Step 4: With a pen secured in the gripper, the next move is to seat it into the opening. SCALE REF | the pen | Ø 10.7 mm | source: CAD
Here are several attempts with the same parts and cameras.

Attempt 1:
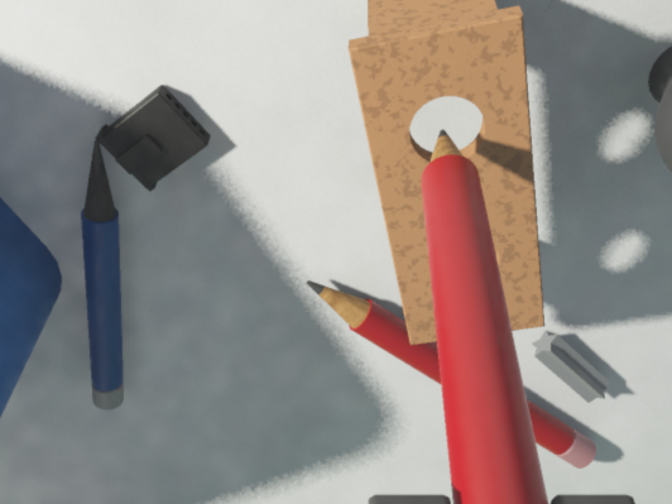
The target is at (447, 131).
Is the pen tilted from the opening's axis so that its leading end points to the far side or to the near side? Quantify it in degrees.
0.0 deg
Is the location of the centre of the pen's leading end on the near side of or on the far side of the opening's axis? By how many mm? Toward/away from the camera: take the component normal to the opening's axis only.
Near side, 0.3 mm
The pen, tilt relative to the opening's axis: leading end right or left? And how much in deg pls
Right, 0.1 deg
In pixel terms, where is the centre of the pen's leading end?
(442, 131)
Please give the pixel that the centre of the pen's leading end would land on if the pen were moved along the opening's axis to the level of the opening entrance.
(442, 131)
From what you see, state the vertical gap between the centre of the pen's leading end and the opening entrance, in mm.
0.2 mm

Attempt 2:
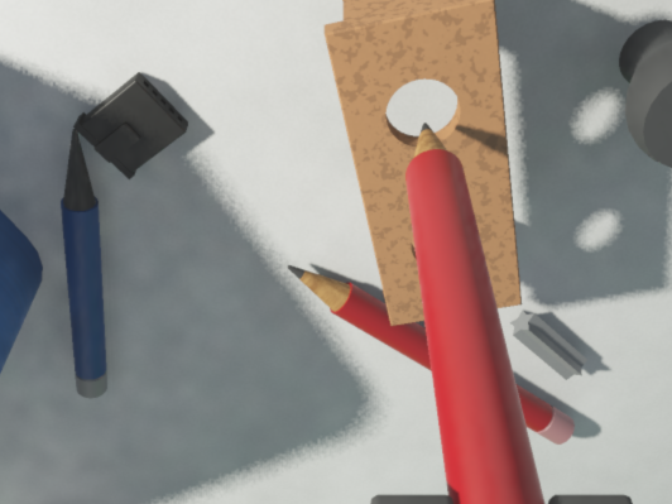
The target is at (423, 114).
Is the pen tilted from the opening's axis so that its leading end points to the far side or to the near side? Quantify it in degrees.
0.0 deg
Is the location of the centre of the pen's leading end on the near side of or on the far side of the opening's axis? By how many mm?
0.0 mm
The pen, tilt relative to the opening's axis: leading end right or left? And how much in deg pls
0.0 deg
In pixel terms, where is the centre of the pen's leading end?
(425, 125)
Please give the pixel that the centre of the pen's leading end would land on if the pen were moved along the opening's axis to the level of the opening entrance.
(423, 114)
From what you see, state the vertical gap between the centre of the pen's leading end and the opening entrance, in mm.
4.8 mm

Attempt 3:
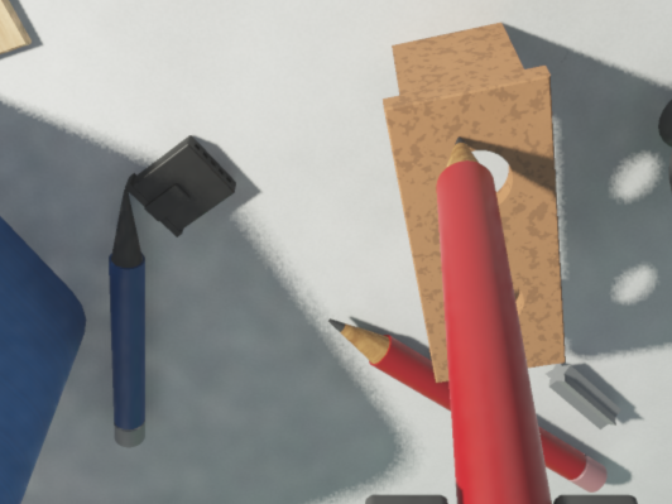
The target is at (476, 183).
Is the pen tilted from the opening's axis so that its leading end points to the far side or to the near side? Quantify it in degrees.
Far side, 1.4 deg
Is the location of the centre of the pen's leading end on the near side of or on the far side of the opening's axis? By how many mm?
Near side, 11.4 mm
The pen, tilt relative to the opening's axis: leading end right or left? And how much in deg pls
Right, 3.7 deg
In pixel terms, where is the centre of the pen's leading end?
(459, 138)
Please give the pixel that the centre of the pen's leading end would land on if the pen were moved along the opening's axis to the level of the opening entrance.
(459, 138)
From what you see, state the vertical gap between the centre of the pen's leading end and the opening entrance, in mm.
0.2 mm

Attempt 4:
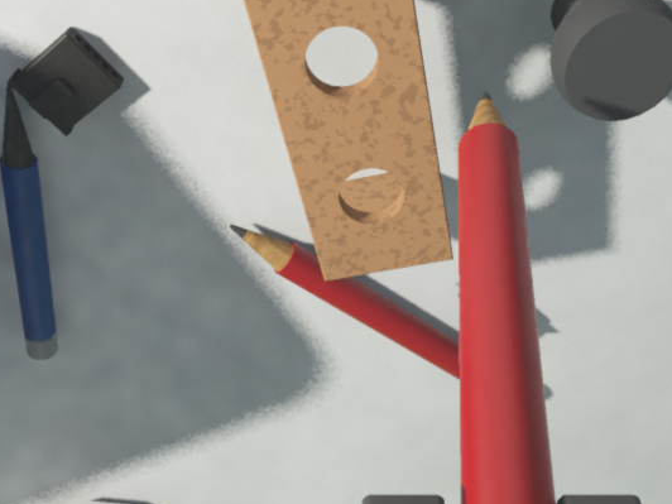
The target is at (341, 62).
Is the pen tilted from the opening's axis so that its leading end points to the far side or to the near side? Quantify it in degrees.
Near side, 2.1 deg
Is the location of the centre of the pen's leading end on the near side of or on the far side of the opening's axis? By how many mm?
Far side, 6.7 mm
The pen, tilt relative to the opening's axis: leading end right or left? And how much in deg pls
Right, 6.8 deg
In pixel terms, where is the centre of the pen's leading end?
(485, 93)
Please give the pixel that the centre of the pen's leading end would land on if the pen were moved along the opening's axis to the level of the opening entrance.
(476, 65)
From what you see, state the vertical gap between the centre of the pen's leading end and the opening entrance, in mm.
12.8 mm

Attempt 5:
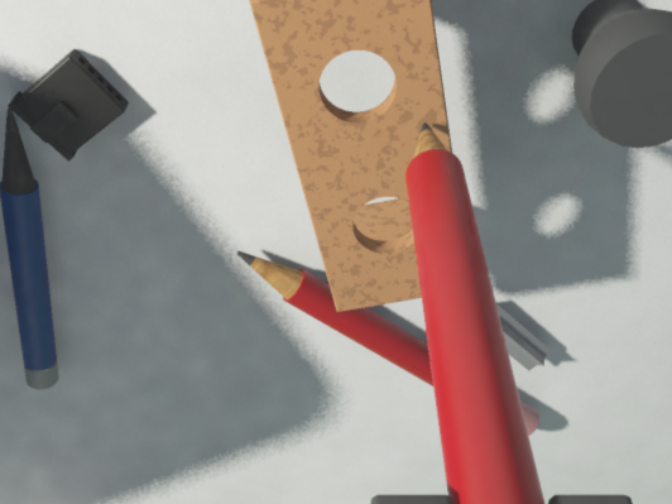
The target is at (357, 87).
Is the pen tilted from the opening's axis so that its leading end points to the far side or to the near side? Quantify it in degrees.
0.0 deg
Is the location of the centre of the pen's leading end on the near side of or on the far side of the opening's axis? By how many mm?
Far side, 9.5 mm
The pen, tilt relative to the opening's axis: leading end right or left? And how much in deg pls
0.0 deg
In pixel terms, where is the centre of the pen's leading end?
(425, 125)
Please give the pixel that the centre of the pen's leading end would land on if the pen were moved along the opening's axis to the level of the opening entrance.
(424, 121)
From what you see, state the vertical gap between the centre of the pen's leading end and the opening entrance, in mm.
1.6 mm

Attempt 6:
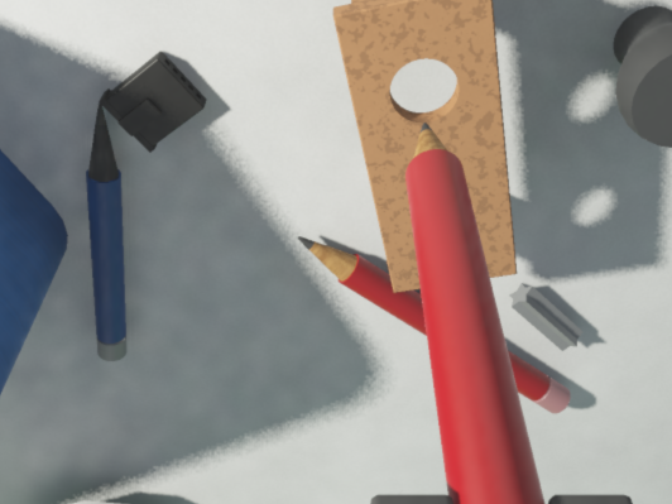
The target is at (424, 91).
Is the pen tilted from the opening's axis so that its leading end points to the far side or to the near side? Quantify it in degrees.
Far side, 0.6 deg
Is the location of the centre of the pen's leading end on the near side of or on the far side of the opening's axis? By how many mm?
Near side, 2.5 mm
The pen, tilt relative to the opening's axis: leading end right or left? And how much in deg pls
Left, 1.5 deg
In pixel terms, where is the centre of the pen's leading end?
(425, 125)
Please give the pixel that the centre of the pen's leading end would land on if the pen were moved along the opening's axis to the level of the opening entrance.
(419, 82)
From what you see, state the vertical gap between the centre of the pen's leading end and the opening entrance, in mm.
19.5 mm

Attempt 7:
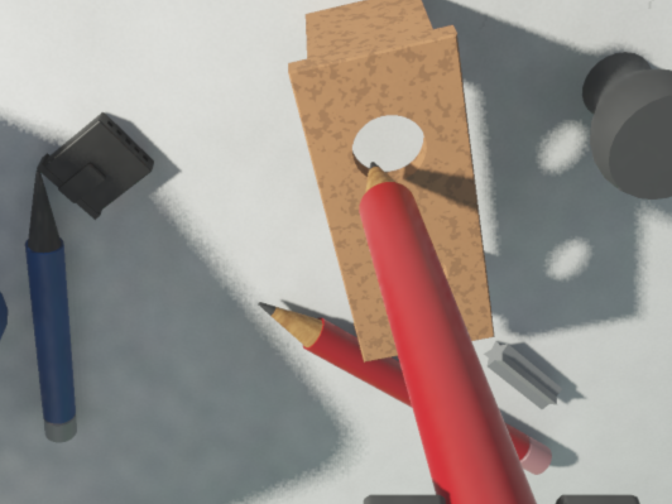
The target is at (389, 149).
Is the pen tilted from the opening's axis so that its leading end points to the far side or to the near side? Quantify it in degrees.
Far side, 2.4 deg
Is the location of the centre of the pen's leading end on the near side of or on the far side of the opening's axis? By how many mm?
Far side, 2.3 mm
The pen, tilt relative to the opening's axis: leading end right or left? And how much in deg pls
Left, 4.1 deg
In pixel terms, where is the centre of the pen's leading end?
(372, 163)
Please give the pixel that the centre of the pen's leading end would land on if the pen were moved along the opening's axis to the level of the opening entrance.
(372, 163)
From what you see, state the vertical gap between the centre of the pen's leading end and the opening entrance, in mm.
0.2 mm

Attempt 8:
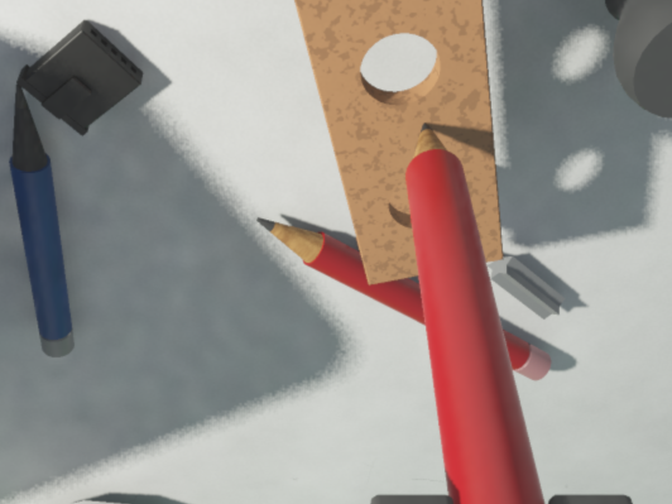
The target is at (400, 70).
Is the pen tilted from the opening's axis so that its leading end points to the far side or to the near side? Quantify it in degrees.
Far side, 7.8 deg
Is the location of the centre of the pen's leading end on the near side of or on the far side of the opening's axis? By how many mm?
Far side, 13.6 mm
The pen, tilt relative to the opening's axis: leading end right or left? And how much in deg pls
Right, 1.3 deg
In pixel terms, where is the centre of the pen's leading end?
(425, 125)
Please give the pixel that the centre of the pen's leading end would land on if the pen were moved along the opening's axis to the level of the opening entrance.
(424, 124)
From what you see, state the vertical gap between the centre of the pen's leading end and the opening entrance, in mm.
0.2 mm
